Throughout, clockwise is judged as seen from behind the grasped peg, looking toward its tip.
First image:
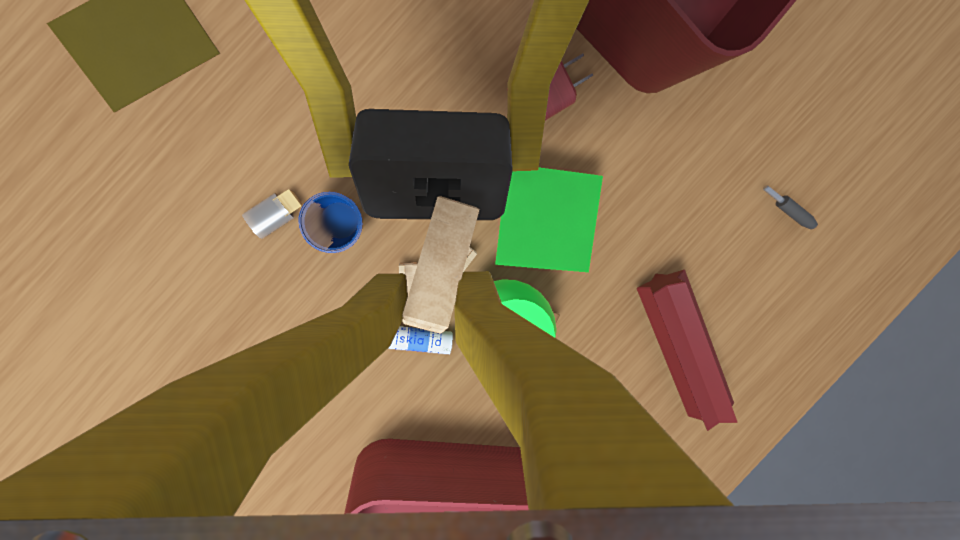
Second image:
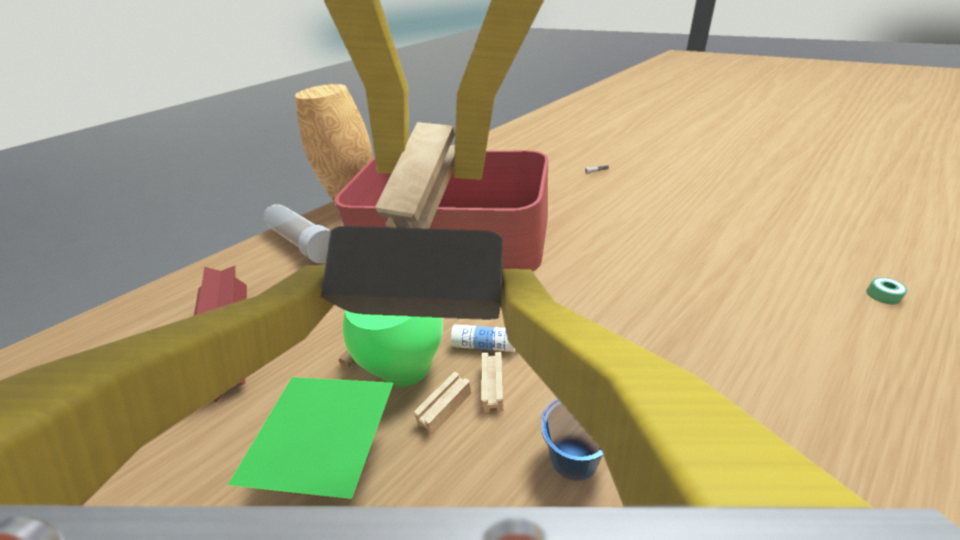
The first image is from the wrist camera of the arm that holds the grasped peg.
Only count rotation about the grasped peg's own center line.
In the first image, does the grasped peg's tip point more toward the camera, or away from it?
away
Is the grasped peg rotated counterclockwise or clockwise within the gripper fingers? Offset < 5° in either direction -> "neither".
clockwise
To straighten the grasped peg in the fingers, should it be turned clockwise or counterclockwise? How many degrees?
12° counterclockwise
